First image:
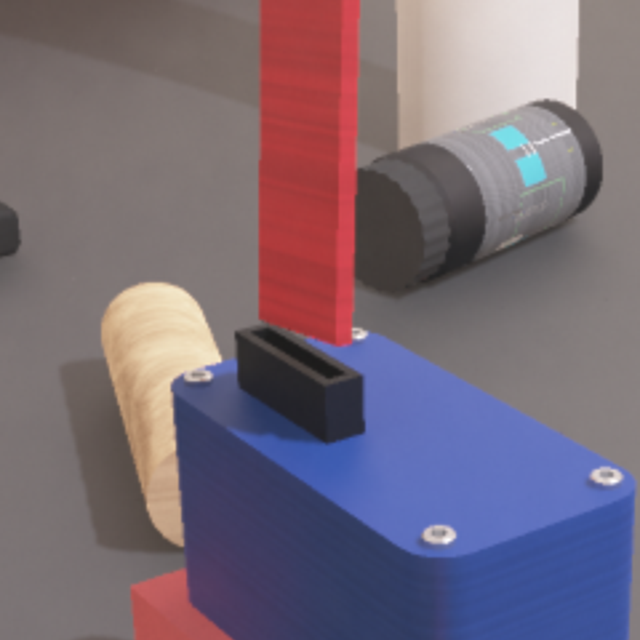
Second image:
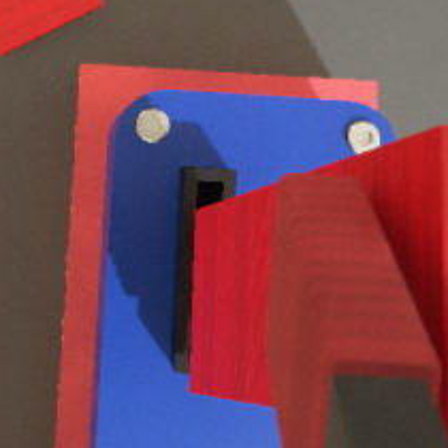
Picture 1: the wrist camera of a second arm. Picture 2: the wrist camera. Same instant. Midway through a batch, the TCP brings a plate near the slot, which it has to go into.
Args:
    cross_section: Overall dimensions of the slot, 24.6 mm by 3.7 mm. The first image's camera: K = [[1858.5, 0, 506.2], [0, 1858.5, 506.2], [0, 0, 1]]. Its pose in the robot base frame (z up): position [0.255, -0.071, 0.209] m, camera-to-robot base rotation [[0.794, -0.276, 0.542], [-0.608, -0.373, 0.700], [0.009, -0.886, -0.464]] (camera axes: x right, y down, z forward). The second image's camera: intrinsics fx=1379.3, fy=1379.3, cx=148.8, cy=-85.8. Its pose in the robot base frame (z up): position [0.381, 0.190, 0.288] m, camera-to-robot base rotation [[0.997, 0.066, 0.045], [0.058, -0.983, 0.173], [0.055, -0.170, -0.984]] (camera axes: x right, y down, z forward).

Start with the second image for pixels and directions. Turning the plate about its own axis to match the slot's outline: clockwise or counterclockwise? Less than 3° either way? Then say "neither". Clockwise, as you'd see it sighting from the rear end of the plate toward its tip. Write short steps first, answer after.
Across its tip, its midline runs from x=199, y=393 to x=205, y=211
Matched to the slot, that would run from x=200, y=393 to x=205, y=211
So it's rolled about 0°
Final answer: neither
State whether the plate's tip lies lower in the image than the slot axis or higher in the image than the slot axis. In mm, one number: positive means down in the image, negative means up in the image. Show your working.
Tip at x=202, y=300, slot at x=206, y=270
Gap along the axis ≈ 5.0 mm
Pushed straight in, it lands at x=199, y=296
Its miss has a component of 26.3 px down in the image
Scale that way ≈ 7.35 px/mm
Offset = 26.3 / 7.35 = 3.6 mm
Final answer: 3.6
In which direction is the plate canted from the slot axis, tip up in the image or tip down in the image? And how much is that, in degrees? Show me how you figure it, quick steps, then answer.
Tip at x=202, y=300
50 mm back along its center line: x=321, y=289
If it were straight, that would be at x=249, y=352
The difference has a component of 61.5 px up in the image
At about 10.19 px/mm, that's 61.5 / 10.19 = 6.0 mm
Its rear end leans asin(6.0 / 50) = 7° that way, so its tip points down in the image
Final answer: 7° down
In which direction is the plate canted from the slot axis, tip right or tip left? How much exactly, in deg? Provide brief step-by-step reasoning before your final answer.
Tip at x=202, y=300
50 mm back along its center line: x=321, y=289
If it were straight, that would be at x=249, y=352
The difference has a component of 74.8 px right
At about 9.77 px/mm, that's 74.8 / 9.77 = 7.7 mm
Its rear end leans asin(7.7 / 50) = 9° that way, so its tip points left
Final answer: 9° left
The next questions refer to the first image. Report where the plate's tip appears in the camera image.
x=303, y=332
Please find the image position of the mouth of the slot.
x=297, y=352
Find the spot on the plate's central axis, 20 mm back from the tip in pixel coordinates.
x=305, y=208
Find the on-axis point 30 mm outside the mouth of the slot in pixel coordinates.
x=289, y=176
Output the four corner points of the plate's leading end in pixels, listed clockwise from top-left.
x=258, y=319, x=273, y=318, x=351, y=345, x=335, y=346
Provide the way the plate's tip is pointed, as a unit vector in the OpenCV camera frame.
[-0.05, 0.96, 0.29]
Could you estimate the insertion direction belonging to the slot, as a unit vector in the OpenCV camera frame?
[-0.01, 0.89, 0.46]
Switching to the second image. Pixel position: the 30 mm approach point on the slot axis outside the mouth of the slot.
x=230, y=291
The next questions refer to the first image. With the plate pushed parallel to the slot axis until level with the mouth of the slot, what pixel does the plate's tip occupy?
x=304, y=360
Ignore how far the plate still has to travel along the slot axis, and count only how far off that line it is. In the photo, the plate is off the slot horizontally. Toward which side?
The right side
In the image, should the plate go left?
Yes
